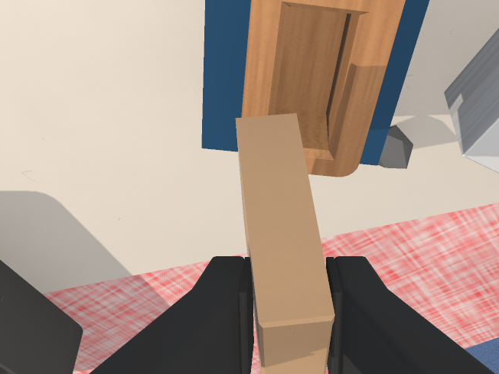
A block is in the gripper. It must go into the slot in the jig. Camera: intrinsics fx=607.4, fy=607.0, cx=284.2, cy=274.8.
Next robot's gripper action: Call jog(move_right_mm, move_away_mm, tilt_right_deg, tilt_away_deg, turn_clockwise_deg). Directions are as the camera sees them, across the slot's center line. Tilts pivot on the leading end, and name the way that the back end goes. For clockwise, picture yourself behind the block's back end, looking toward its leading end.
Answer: jog(12.2, -15.3, -7, -7, 7)
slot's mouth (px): [311, 90]
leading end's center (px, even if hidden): [267, 168]
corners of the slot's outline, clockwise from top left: [288, 10], [360, 19], [329, 154], [270, 148]
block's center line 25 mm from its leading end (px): [277, 241]
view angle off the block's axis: 48 degrees
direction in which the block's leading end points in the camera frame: [-0.12, -0.84, 0.53]
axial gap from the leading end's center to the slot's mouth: 14.6 mm
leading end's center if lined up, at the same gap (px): [312, 122]
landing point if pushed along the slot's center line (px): [268, 136]
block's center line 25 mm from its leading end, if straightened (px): [265, 234]
